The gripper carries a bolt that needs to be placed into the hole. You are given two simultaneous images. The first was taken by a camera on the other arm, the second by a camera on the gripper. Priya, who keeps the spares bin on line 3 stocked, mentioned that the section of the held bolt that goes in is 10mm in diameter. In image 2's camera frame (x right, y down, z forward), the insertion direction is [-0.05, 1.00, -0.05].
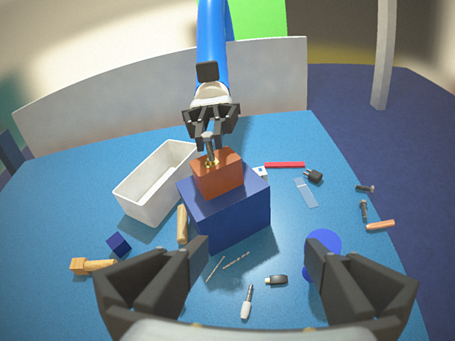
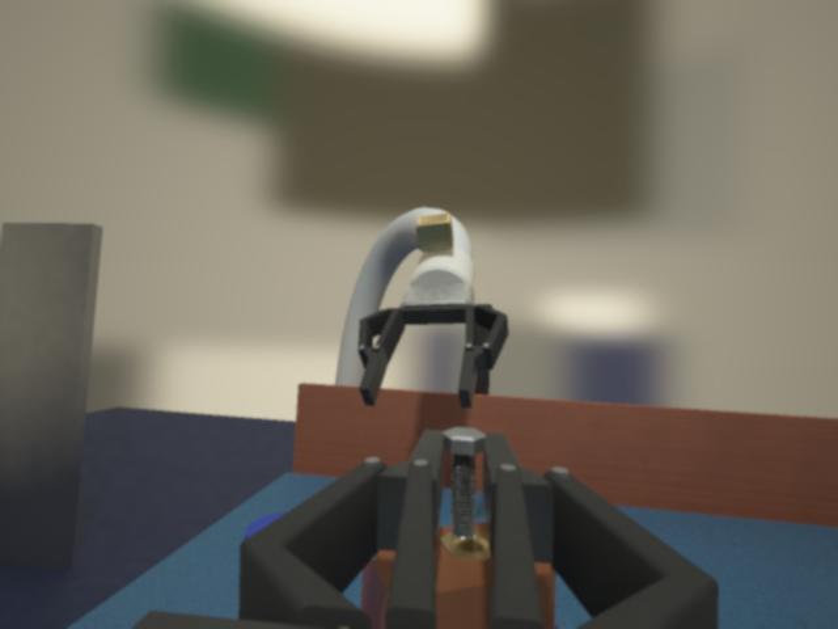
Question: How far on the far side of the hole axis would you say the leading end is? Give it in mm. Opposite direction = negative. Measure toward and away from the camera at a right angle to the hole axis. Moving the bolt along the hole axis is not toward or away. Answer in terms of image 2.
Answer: -0.5
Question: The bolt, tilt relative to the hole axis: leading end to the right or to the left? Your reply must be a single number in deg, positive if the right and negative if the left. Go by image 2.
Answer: +2
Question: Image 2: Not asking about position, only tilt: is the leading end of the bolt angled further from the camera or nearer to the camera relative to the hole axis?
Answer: further
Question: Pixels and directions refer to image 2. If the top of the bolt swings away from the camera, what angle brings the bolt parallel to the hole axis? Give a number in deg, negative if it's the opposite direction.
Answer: +3
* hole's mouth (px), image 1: [210, 162]
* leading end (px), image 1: [211, 160]
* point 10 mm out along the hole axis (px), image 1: [208, 156]
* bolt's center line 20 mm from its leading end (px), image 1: [209, 147]
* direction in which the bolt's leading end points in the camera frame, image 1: [0.10, 0.79, 0.61]
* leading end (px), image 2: [462, 533]
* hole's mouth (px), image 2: [470, 543]
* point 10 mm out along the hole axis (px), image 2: [471, 518]
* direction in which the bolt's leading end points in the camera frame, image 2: [-0.01, 1.00, -0.01]
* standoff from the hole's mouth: 3.6 mm
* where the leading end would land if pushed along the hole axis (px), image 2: [462, 542]
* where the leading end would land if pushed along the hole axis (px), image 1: [212, 162]
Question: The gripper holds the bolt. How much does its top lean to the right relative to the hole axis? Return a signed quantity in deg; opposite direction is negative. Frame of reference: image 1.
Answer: +2
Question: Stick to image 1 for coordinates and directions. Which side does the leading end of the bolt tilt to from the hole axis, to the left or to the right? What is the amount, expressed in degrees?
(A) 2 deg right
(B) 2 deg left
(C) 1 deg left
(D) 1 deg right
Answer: B
